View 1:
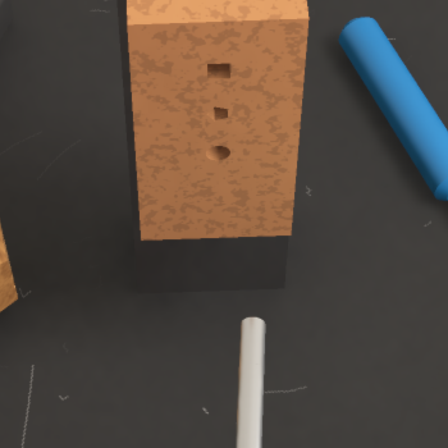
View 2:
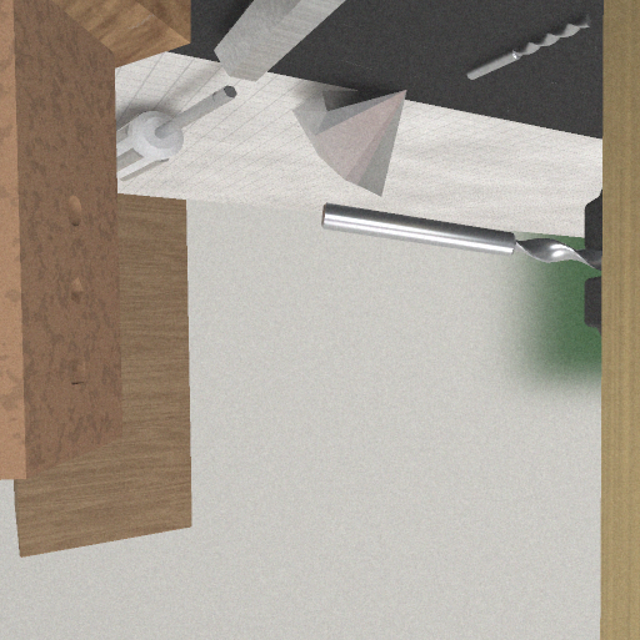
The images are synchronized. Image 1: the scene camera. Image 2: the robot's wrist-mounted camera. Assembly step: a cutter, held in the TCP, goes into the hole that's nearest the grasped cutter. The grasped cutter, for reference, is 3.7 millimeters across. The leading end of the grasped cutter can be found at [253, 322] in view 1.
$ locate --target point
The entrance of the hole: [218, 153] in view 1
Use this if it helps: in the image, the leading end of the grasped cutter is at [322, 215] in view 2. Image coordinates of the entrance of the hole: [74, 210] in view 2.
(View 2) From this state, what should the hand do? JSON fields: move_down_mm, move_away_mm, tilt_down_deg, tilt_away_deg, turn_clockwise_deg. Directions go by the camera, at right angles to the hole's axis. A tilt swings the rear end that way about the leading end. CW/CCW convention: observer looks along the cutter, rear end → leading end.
{"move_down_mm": 0.4, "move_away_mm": 3.7, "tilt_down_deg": -7, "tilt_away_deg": -5, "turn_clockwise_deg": 0}
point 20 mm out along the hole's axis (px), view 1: [224, 257]
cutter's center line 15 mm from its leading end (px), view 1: [250, 408]
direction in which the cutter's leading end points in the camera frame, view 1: [0.08, -0.69, 0.72]
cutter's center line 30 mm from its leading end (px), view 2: [532, 248]
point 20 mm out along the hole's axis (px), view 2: [238, 216]
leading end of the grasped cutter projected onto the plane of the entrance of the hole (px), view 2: [60, 207]
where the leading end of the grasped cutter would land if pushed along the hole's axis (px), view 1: [240, 152]
